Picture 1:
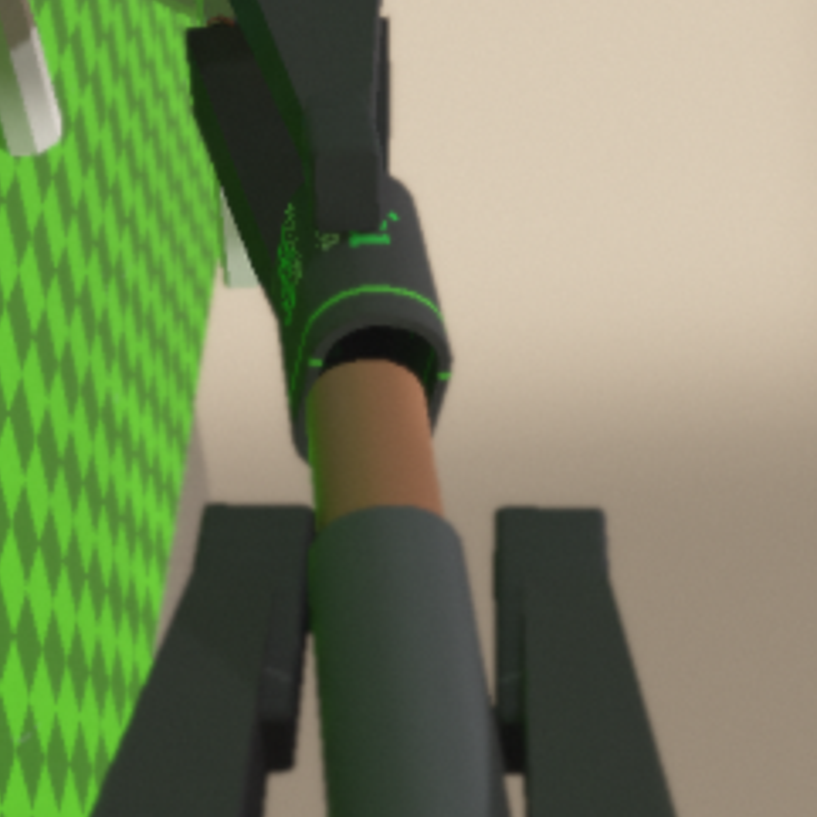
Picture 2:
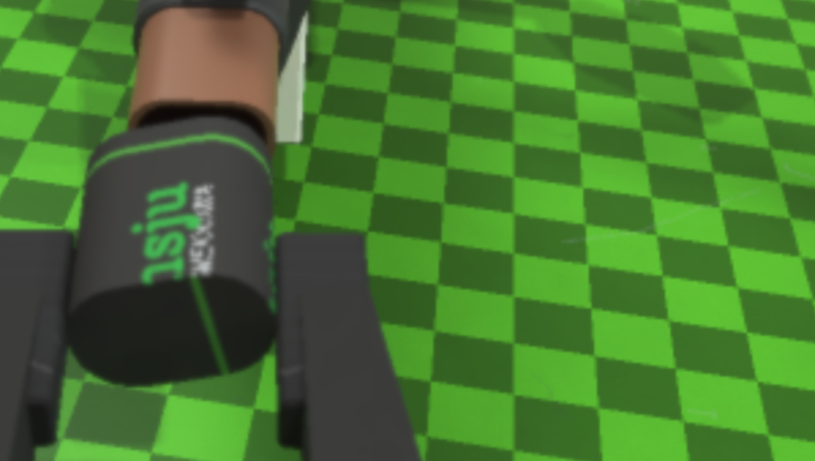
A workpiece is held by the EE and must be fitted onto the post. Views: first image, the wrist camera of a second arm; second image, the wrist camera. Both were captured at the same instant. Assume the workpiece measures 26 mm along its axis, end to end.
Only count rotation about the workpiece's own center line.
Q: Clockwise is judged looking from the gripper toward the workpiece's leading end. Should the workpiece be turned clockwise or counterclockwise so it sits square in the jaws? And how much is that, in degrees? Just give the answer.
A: Clockwise, 13°
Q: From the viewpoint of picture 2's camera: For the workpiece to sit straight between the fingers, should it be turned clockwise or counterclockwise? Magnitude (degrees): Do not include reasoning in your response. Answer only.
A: Clockwise, 13°
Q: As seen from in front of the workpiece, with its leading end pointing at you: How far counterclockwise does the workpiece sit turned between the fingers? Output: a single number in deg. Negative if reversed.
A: -13
